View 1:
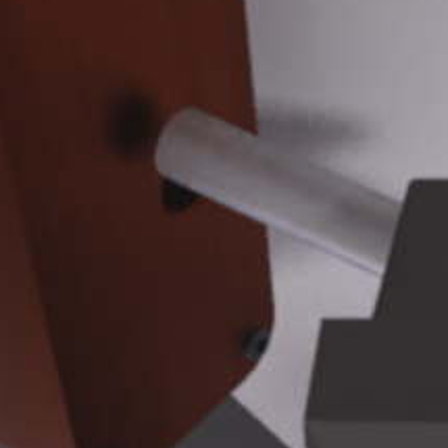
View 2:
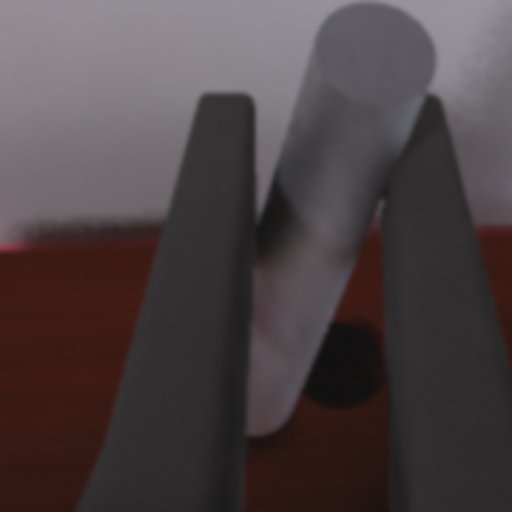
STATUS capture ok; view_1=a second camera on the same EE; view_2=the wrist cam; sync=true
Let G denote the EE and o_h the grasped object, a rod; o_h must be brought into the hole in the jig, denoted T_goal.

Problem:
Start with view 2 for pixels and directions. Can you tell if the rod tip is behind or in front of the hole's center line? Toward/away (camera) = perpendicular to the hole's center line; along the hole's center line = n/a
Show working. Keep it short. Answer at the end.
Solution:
View 2: tip at (251, 394), hole at (339, 360)
View 1: tip at (179, 142), hole at (189, 179)
Let g be the gap along the axis, d the offset away from view 2's camera, and s the offset to the right in view 2
s ≈ -8.3 mm
In view 2 it looks -4.8 mm out along the axis: 0.36 g + 0.93 d + 0.06 s = -4.8
In view 1 it looks -2.7 mm out along the axis: 0.82 g + 0.48 d + 0.32 s = -2.7
Solving: g = 3.4 mm, d = -6.0 mm
Final answer: In front
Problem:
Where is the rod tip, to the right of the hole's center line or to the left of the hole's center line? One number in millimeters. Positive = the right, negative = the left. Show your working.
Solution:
Tip at (251, 394), hole at (339, 360)
Gap along the axis ≈ 3.5 mm
Pushed straight in, it lands at (250, 406)
Its miss has a component of 82.6 px to the left
Scale that way ≈ 9.95 px/mm
Offset = 82.6 / 9.95 = 8.3 mm
Final answer: -8.3
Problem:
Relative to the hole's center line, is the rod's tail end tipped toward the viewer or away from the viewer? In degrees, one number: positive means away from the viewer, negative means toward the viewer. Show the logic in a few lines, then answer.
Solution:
If it were straight, the rod would be seen about 20° from end-on
It's seen about 24° from end-on
Its tail end leans 24 - 20 = 4° away from the viewer, so its tip points toward the viewer
Final answer: +4
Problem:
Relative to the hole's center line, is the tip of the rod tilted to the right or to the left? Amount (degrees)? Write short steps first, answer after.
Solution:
Tip at (251, 394)
50 mm back along its center line: (345, 137)
If it were straight, that would be at (265, 160)
The difference has a component of 75.9 px to the right
At about 13.55 px/mm, that's 75.9 / 13.55 = 5.6 mm
Its tail end leans asin(5.6 / 50) = 6° that way, so its tip points to the left
Final answer: 6° left
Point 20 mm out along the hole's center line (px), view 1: (321, 230)
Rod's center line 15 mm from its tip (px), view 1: (286, 191)
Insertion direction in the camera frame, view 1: [-0.87, -0.32, 0.38]
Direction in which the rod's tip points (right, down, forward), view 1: [-0.88, -0.39, 0.28]
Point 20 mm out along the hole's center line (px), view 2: (353, 281)
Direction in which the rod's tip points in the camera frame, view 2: [-0.18, 0.50, 0.85]
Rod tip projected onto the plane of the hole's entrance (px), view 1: (156, 133)
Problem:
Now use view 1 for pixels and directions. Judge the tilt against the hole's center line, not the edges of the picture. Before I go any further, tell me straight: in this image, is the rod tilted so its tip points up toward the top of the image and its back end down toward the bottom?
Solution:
Yes
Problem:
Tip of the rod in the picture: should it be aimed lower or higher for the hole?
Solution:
lower
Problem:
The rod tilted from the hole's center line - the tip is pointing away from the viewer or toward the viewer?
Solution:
Toward
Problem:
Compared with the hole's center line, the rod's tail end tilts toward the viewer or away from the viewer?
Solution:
Away
